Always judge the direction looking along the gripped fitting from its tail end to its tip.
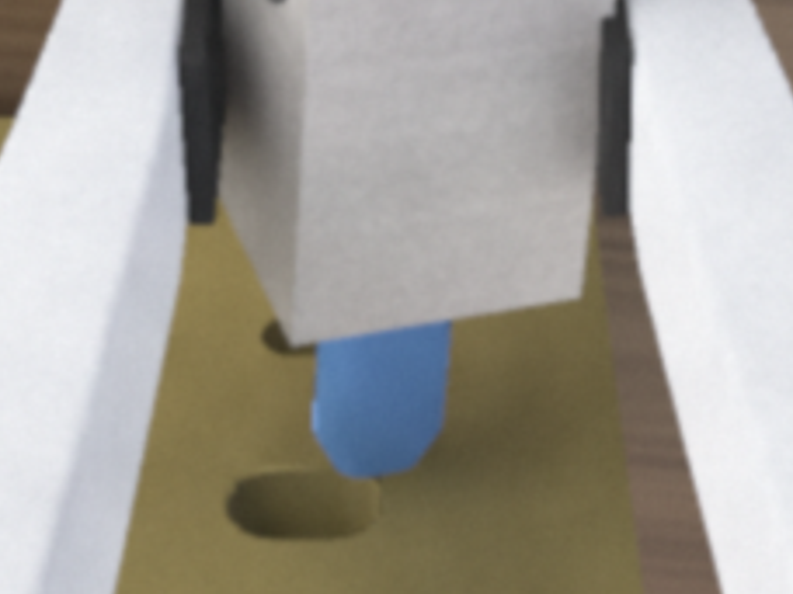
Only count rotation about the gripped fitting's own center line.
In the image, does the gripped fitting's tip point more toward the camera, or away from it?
Away

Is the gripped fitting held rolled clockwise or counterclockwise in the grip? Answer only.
Counterclockwise
